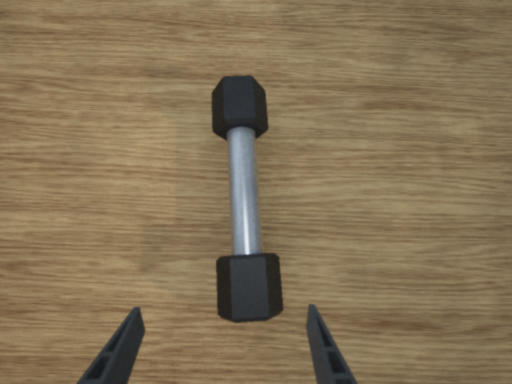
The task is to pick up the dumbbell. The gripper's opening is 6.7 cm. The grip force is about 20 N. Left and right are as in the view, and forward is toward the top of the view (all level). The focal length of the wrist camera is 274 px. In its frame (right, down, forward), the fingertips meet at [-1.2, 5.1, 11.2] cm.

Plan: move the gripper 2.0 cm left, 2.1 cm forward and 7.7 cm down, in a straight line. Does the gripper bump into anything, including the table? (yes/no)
yes

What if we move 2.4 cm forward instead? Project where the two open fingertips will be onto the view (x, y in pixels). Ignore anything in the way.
[148, 258] and [304, 256]

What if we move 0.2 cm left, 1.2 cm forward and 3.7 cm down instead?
[166, 282] and [288, 280]

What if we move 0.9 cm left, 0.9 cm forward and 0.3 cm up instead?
[119, 295] and [284, 292]
